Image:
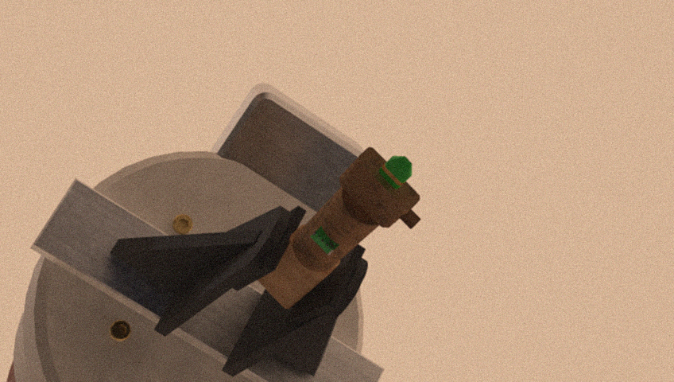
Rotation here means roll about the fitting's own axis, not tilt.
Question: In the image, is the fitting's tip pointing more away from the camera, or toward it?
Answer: Toward
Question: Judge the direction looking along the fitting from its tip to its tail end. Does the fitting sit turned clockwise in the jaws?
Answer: Yes
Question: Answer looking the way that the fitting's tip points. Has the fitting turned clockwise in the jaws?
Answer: No
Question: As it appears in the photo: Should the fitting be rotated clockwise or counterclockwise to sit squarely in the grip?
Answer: Counterclockwise
